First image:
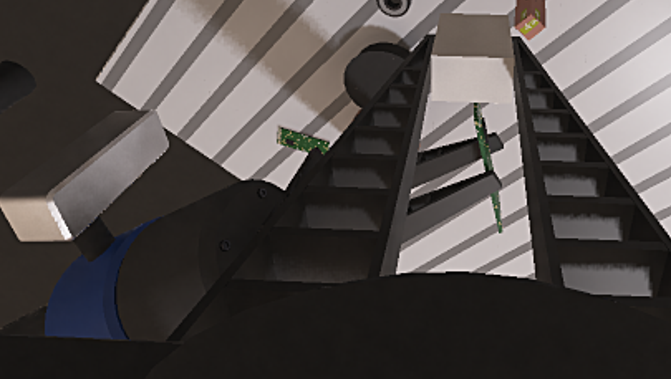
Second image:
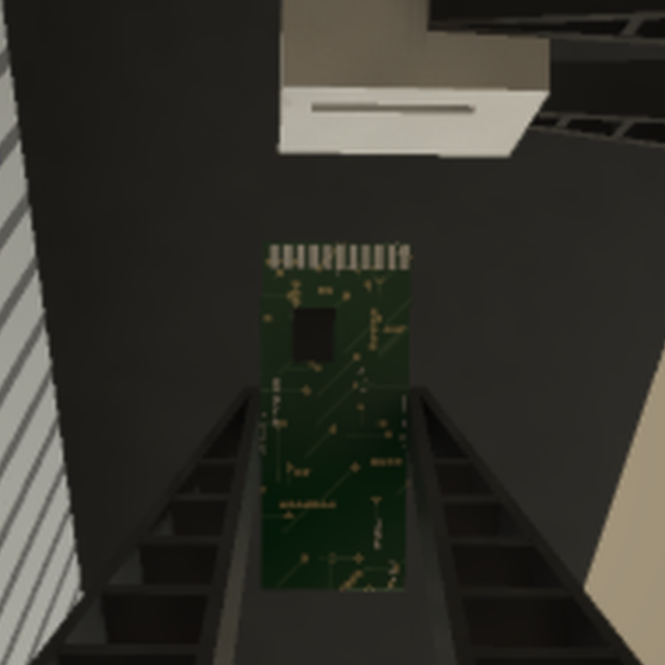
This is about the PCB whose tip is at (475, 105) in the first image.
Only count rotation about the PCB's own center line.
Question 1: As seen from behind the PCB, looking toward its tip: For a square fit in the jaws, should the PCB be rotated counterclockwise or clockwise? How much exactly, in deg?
6° counterclockwise
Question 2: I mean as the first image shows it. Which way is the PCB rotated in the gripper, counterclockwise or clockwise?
Counterclockwise
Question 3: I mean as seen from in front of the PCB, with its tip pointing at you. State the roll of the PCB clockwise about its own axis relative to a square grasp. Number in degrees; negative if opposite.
-6
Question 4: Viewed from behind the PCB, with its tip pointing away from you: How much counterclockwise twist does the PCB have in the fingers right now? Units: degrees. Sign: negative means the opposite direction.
-6
